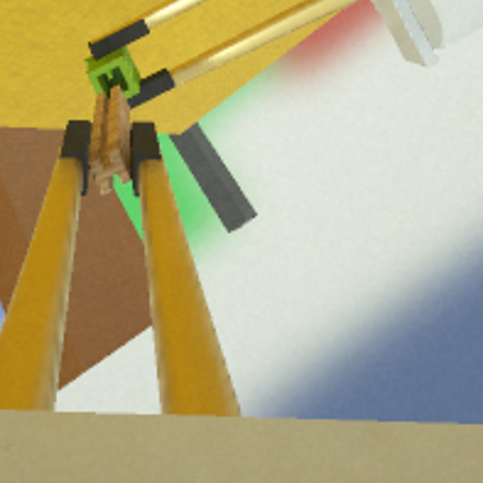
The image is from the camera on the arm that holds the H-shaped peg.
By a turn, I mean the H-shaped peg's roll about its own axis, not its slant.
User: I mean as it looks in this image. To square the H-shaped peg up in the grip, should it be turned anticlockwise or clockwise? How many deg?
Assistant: 27 degrees clockwise
